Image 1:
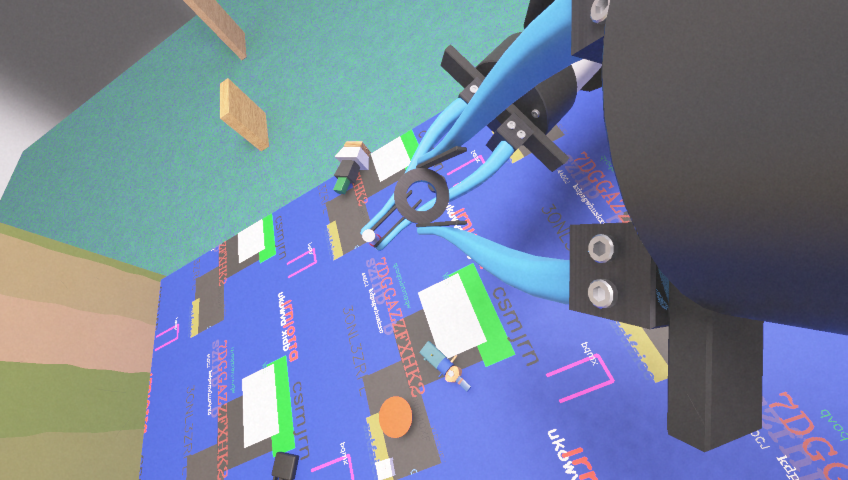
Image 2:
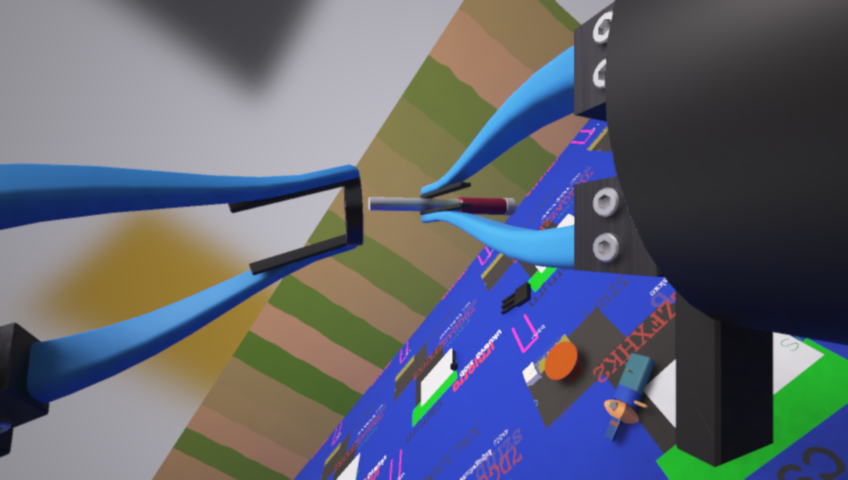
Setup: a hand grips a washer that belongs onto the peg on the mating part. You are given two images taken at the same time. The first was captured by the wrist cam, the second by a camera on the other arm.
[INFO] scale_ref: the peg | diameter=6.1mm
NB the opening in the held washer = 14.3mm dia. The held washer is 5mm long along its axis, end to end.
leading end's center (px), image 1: (421, 197)
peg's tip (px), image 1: (368, 235)
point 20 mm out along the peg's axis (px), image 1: (364, 232)
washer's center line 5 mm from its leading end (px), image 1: (421, 195)
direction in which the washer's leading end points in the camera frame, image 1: [-0.05, -0.02, 1.00]
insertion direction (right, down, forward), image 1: [-0.05, 0.05, 1.00]
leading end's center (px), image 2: (360, 209)
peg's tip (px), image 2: (369, 203)
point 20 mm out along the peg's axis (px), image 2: (322, 202)
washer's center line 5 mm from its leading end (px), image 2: (346, 210)
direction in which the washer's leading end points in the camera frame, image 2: [0.97, -0.05, 0.22]
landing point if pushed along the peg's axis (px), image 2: (380, 209)
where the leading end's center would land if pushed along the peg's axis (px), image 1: (420, 199)
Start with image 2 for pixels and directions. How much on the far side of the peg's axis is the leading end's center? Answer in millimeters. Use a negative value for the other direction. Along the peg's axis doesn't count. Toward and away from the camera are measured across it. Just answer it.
-31.1
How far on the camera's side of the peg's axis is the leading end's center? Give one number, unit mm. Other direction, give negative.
31.1
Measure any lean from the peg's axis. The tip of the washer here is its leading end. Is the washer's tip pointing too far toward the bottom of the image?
No
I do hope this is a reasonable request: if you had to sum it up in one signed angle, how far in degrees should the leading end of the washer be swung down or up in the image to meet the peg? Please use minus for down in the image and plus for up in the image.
-3°
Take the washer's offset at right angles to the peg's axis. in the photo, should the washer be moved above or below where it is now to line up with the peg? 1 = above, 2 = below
1
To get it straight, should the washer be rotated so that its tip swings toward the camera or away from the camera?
Away from the camera
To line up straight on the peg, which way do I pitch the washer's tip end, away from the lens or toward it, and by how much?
Away from the lens, 3°
